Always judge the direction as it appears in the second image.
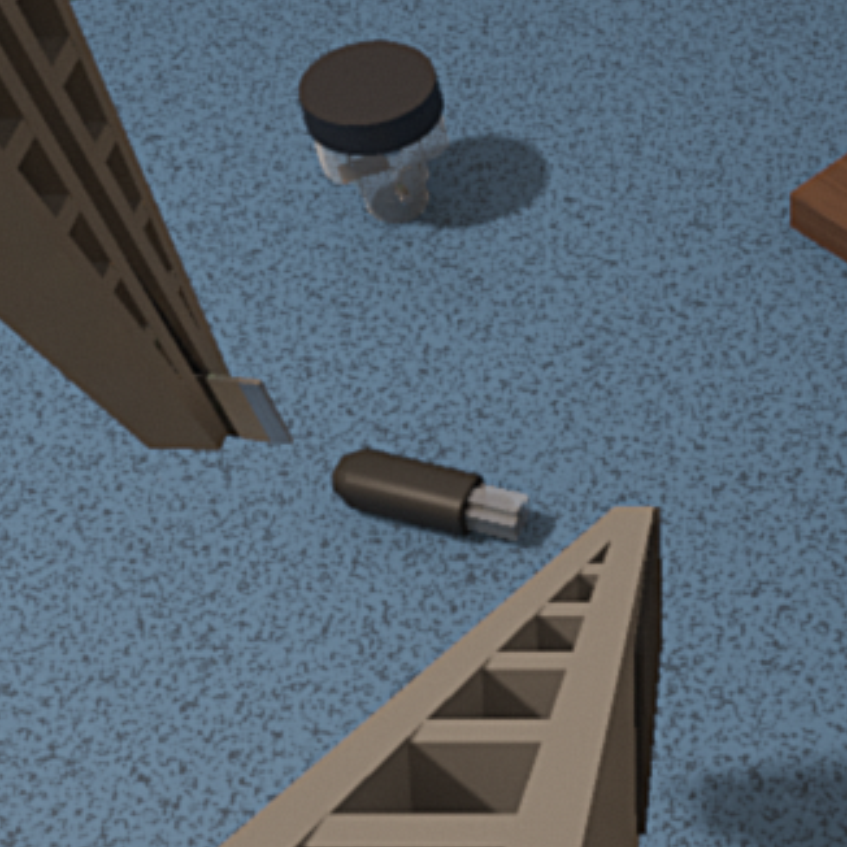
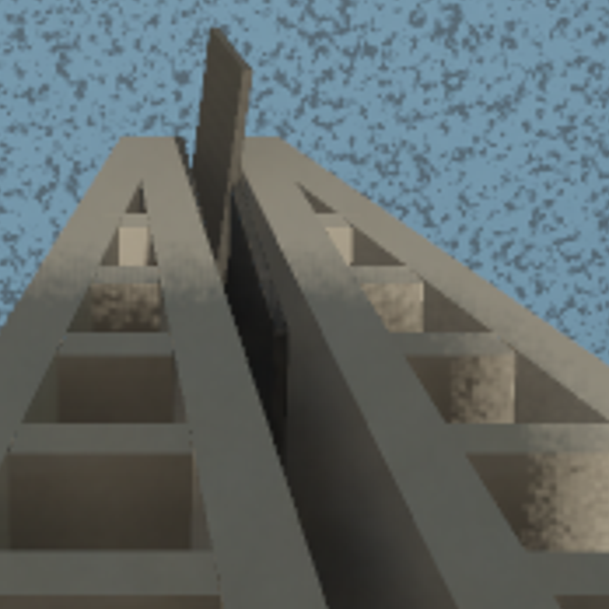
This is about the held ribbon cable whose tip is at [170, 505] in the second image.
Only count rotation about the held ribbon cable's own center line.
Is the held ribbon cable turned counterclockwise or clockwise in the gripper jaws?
Counterclockwise

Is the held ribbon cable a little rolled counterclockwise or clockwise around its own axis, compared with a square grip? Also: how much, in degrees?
4.5° counterclockwise
